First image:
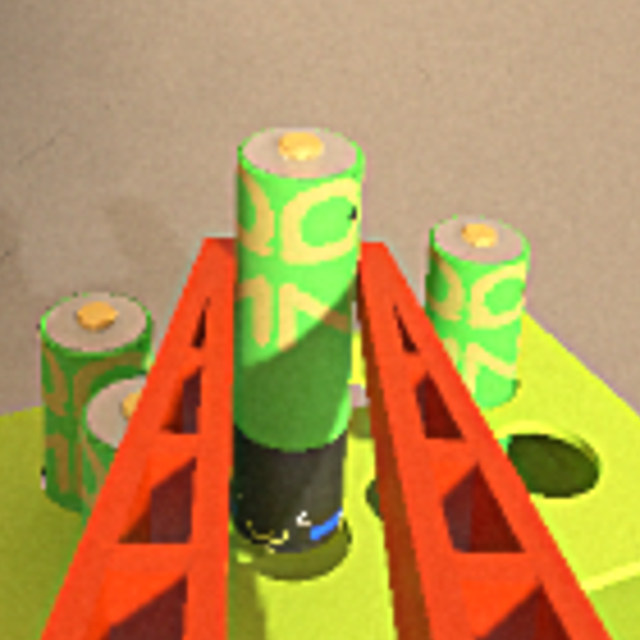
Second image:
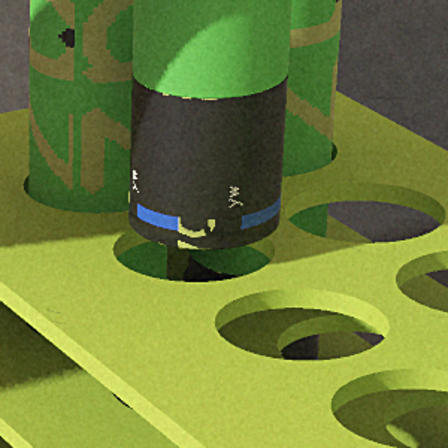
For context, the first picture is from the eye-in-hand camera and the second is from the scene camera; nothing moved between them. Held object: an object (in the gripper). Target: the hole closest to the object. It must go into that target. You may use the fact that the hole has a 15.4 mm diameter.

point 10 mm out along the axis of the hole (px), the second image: (197, 152)
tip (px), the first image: (285, 512)
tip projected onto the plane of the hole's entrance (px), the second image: (202, 246)
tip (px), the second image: (203, 223)
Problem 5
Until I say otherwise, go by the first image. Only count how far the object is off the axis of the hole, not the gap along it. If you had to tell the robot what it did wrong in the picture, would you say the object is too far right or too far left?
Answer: I'd say it's too far left.
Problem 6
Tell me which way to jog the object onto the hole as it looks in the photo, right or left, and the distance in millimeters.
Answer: Right, 0.6 millimeters
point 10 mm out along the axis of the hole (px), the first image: (292, 468)
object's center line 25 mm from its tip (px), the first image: (292, 341)
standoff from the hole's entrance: 2.5 mm
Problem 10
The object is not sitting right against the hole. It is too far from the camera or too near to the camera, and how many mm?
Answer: Too far from the camera, by 0.9 mm.
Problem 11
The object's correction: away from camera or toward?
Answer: Toward the camera.
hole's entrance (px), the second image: (193, 249)
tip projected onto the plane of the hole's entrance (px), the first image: (285, 528)
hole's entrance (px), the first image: (289, 533)
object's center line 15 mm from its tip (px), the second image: (209, 73)
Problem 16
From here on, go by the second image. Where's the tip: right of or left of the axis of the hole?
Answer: right
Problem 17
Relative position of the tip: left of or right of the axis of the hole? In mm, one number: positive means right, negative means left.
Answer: 0.9
